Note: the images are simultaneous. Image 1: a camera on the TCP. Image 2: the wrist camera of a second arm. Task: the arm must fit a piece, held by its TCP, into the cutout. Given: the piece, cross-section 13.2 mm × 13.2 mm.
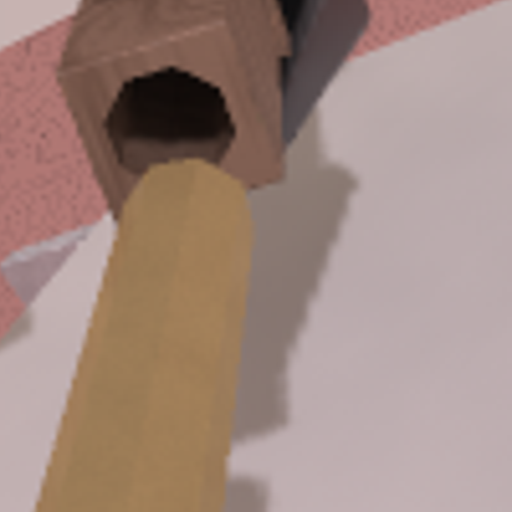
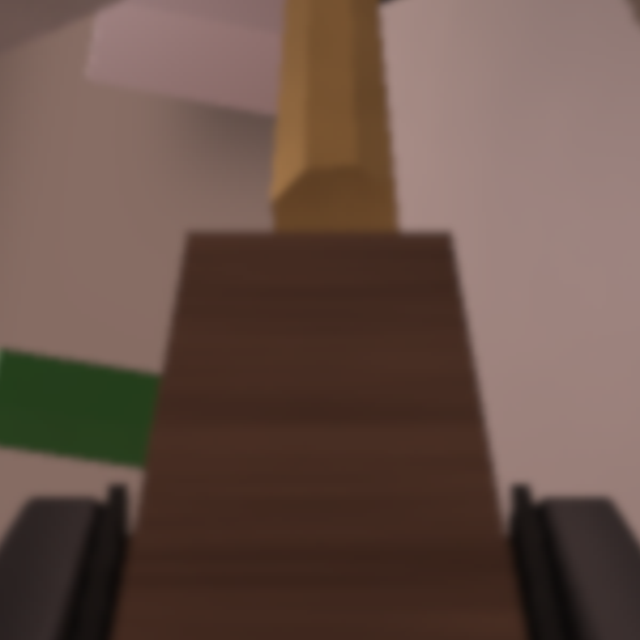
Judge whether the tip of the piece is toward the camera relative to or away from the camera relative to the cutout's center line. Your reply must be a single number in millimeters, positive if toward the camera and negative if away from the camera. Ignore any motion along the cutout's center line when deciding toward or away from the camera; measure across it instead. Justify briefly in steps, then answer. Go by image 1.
Image 1: leading end at (189, 216), cutout at (169, 128)
Image 2: leading end at (336, 220), cutout at (319, 339)
Let g be the gap along the axis, d the offset away from image 1's camera, and s the offset to the right in image 1
s ≈ 3.3 mm
In image 1 it looks 9.1 mm out along the axis: 0.38 g + 0.92 d - 0.02 s = 9.1
In image 2 it looks 11.8 mm out along the axis: 0.61 g + 0.34 d - 0.72 s = 11.8
Solving: g = 23.0 mm, d = 0.5 mm
Answer: -0.5

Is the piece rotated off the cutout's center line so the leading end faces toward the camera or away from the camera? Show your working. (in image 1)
If it were straight, the piece would be seen about 26° from end-on
It's seen about 28° from end-on
Its back end leans 28 - 26 = 2° away from the camera, so its leading end points toward the camera
Answer: toward

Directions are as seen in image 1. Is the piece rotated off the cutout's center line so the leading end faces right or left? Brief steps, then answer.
Leading end at (189, 216)
30 mm back along its center line: (158, 367)
If it were straight, that would be at (176, 361)
The difference has a component of 16.6 px left
At about 11.15 px/mm, that's 16.6 / 11.15 = 1.5 mm
Its back end leans asin(1.5 / 30) = 3° that way, so its leading end points right
Answer: right
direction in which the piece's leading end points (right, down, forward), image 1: [0.17, -0.34, 0.93]
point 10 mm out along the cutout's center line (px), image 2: (319, 270)
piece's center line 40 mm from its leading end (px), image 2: (333, 40)
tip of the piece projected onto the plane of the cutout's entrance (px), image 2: (339, 366)
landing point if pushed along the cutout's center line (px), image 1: (196, 134)
